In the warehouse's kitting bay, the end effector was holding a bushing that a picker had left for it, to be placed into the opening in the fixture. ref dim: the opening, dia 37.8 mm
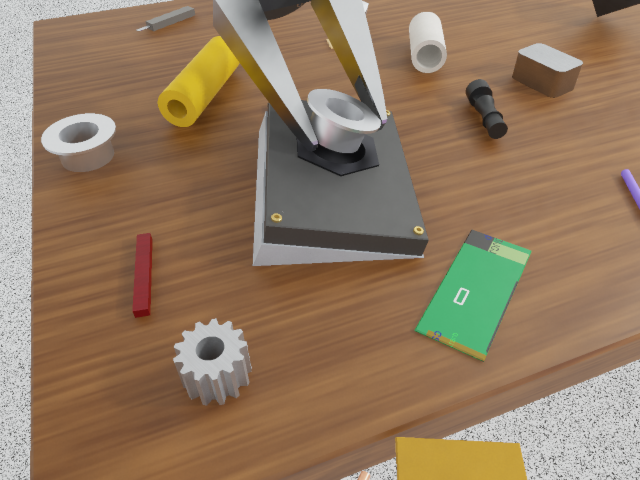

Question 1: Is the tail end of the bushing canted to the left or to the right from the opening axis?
Right
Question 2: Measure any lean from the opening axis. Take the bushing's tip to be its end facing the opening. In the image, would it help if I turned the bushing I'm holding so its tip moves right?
Yes
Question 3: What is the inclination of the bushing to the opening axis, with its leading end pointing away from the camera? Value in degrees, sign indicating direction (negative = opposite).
-7
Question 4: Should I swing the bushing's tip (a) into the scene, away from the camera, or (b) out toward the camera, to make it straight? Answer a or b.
a
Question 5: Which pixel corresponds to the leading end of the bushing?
x=333, y=137
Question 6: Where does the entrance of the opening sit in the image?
x=337, y=146
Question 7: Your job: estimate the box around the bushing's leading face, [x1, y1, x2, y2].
[306, 121, 358, 153]
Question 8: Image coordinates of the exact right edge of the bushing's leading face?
x=358, y=147
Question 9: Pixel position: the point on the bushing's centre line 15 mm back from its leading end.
x=341, y=116
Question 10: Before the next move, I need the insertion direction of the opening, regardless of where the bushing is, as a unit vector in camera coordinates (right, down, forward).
[-0.17, 0.71, 0.68]
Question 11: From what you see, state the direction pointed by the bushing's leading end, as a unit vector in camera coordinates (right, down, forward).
[-0.34, 0.73, 0.58]
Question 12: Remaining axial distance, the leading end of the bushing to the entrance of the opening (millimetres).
5.0 mm
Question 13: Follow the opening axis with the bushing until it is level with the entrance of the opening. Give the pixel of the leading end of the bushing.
x=331, y=143
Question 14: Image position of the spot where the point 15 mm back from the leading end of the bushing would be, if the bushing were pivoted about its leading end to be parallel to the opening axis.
x=337, y=116
